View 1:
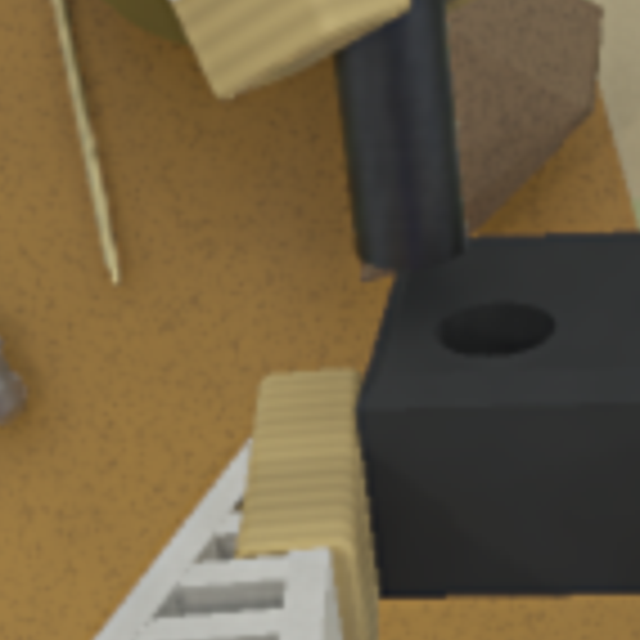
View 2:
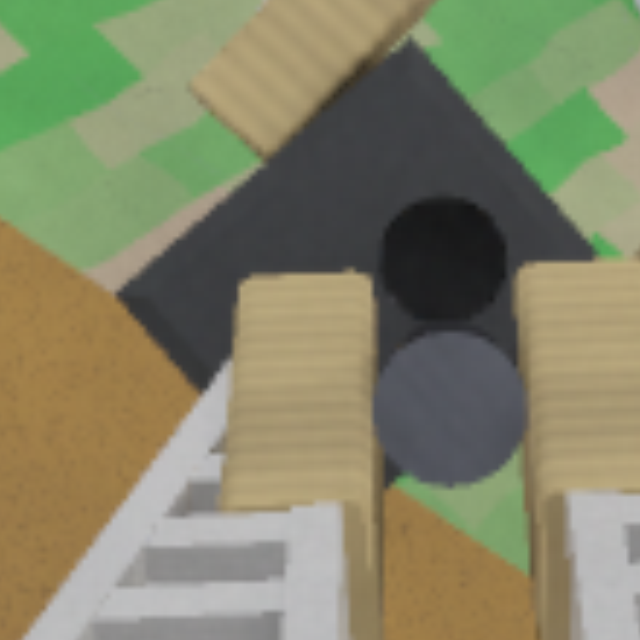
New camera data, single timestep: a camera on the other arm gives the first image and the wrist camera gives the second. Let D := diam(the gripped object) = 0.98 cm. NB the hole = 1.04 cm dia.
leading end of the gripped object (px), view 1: (411, 247)
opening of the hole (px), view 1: (495, 329)
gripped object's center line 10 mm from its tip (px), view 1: (400, 140)
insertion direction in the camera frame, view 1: [0.06, 0.88, 0.47]
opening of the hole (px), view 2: (443, 260)
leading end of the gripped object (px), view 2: (448, 382)
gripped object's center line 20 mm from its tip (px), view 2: (449, 394)
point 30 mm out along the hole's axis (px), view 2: (442, 259)
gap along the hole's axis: 5.4 mm
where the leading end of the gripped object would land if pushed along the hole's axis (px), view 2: (448, 379)
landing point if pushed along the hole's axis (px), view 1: (416, 301)
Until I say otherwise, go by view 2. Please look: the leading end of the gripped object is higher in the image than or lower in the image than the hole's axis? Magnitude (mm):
9.5 mm lower
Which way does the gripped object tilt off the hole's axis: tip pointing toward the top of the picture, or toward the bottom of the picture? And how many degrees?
0 deg
